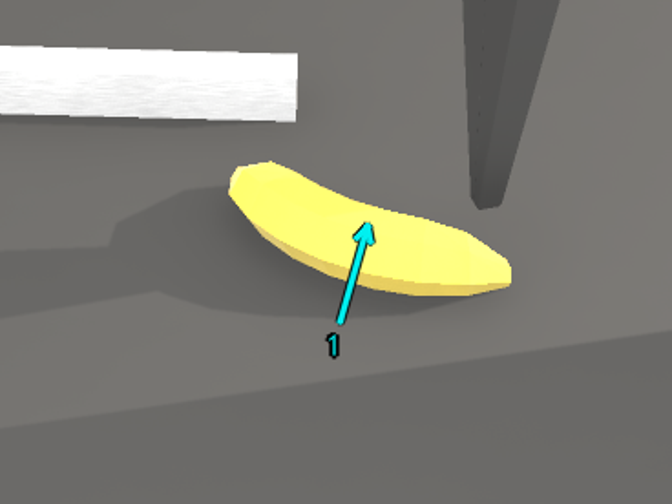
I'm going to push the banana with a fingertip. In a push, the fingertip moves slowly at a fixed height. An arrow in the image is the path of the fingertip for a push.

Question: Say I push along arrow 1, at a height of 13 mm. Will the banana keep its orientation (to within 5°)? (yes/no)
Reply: no
